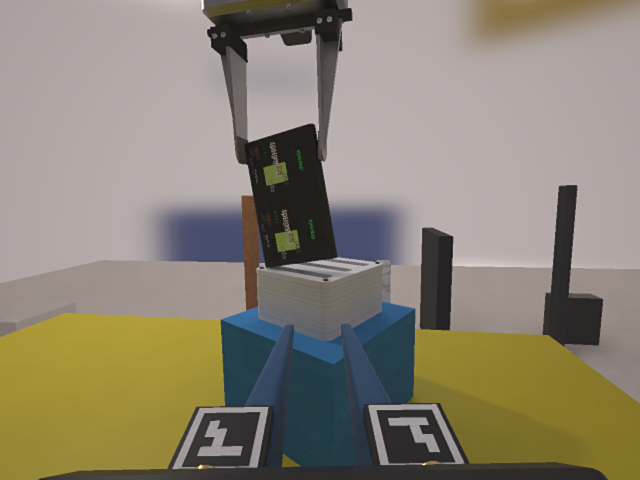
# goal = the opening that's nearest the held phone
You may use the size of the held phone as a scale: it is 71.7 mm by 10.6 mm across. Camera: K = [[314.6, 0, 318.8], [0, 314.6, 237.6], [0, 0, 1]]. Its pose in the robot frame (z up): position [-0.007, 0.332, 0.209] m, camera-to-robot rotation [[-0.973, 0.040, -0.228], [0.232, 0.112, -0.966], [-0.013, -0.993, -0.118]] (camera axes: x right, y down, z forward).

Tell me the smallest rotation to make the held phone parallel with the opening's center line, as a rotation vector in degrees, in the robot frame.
[-8, -7, 0]
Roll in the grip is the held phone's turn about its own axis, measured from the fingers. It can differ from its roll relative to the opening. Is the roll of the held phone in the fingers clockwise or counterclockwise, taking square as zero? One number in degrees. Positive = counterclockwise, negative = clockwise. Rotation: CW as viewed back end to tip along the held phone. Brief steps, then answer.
Across its tip, its midline runs from [266, 267] to [337, 257]
Square in the fingers, that would run from [264, 268] to [338, 256]
So it's rolled about 8° clockwise
Answer: -8
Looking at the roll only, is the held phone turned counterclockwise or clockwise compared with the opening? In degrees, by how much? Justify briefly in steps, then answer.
Across its tip, its midline runs from [266, 267] to [337, 257]
Matched to the opening, that would run from [274, 265] to [330, 259]
So it's rolled about 19° counterclockwise
Answer: Counterclockwise, 19 degrees
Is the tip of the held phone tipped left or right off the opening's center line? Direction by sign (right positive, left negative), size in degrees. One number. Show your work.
Tip at [300, 262]
50 mm back along its center line: [291, 208]
If it were straight, that would be at [299, 208]
The difference has a component of 8.3 px left
At about 1.11 px/mm, that's 8.3 / 1.11 = 7.5 mm
Its back end leans asin(7.5 / 50) = 9° that way, so its tip points right
Answer: 9
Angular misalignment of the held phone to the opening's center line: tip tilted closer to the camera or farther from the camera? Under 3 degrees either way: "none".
Closer
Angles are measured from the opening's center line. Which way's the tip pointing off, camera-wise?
Toward the camera.
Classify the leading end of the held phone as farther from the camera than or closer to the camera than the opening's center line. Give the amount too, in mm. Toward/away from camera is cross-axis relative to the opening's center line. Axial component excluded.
Can't tell exactly from this view: somewhere between 3.0 mm closer and 15.0 mm farther. A closer look or another angle would help.
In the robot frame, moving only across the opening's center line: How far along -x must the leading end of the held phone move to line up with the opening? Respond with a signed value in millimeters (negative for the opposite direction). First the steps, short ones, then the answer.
Move right ≈ -1.9 mm, along [-0.99, 0.17, 0.00]
Move farther from the camera ≈ -3.5 mm, along [-0.17, -0.99, 0.00]
x: -1.9 × -0.99 + -3.5 × -0.17 = 2.5 mm
Answer: -2.5
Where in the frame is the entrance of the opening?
[298, 271]
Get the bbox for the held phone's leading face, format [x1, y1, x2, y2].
[265, 257, 337, 267]
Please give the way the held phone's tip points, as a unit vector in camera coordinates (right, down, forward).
[0.17, 0.99, 0.02]
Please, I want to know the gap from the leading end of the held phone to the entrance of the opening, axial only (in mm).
7.2 mm
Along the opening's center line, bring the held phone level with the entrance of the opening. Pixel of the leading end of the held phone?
[300, 270]
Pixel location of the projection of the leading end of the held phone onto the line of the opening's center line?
[298, 263]
